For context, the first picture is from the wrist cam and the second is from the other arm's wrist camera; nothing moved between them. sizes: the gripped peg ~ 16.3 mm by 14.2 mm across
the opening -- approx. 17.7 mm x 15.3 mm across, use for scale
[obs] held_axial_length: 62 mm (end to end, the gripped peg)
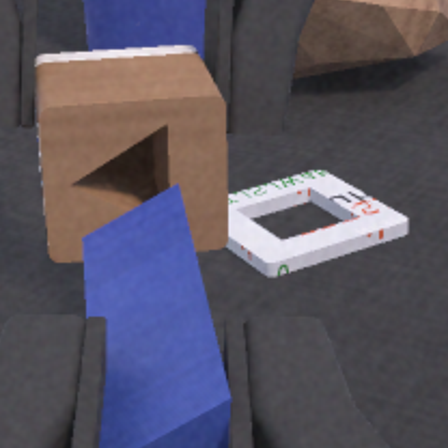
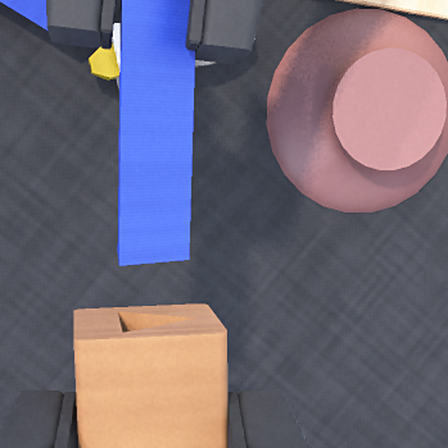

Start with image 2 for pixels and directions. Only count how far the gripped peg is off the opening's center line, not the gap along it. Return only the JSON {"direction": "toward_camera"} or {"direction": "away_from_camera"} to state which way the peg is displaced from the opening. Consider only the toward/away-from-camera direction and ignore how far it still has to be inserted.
{"direction": "away_from_camera"}
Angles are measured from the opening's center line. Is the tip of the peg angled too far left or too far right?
Too far left
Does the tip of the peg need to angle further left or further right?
Further right
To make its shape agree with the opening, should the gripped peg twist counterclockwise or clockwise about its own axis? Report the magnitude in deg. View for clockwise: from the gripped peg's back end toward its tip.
Counterclockwise, 2°
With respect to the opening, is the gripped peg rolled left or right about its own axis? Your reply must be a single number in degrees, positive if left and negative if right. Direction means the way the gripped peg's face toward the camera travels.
2
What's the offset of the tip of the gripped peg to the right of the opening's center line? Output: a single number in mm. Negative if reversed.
-0.4
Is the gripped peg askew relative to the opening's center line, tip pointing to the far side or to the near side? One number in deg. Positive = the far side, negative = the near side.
0
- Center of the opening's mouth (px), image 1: [136, 180]
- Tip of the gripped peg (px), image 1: [146, 235]
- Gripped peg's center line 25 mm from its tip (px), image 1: [159, 311]
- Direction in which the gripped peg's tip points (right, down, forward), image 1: [-0.11, -0.34, 0.93]
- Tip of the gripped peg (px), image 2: [142, 259]
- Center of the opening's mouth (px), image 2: [145, 320]
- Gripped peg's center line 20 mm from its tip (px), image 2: [143, 157]
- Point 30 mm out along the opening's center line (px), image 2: [141, 167]
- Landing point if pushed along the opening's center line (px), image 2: [143, 315]
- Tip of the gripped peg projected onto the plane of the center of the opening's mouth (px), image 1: [138, 206]
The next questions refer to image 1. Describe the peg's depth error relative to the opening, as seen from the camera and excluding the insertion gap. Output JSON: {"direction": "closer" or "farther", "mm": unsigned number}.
{"direction": "farther", "mm": 4.3}
